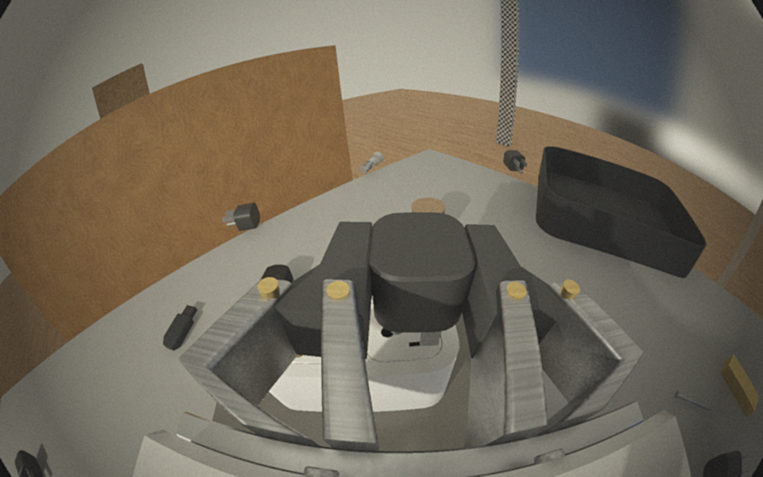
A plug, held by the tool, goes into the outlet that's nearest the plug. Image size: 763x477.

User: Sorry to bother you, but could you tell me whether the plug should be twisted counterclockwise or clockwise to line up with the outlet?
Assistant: Counterclockwise

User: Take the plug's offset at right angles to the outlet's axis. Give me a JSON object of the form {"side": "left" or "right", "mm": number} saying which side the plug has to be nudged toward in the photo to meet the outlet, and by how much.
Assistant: {"side": "left", "mm": 3.9}

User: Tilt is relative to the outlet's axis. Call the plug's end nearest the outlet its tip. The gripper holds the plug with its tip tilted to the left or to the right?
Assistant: The tip is tilted to the left.

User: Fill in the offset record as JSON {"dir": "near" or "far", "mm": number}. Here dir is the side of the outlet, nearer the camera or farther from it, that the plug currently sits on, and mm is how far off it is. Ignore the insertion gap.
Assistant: {"dir": "near", "mm": 2.9}

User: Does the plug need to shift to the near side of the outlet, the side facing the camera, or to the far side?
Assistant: far
